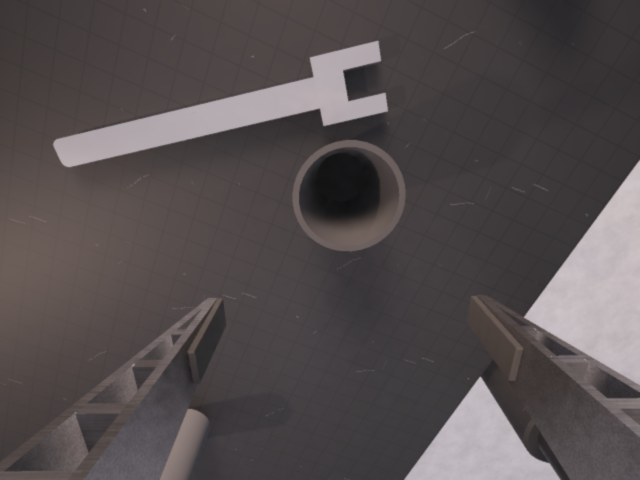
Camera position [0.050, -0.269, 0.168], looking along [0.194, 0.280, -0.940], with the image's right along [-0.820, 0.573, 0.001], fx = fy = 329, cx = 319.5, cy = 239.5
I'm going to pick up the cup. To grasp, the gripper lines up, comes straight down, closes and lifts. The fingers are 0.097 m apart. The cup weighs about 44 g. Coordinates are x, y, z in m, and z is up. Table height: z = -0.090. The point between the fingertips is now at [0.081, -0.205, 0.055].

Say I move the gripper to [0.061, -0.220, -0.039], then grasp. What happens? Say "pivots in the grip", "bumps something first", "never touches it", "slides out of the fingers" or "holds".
holds

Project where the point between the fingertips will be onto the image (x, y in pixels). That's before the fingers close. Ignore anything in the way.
[349, 199]

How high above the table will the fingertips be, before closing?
0.051 m
